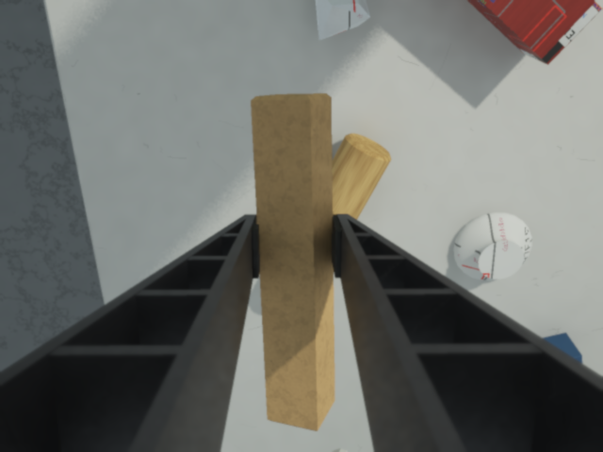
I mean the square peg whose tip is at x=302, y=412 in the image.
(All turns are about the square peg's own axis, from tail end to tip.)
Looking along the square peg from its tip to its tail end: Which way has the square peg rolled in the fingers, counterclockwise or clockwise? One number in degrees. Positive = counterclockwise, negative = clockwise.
22
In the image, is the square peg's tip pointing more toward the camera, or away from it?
Away
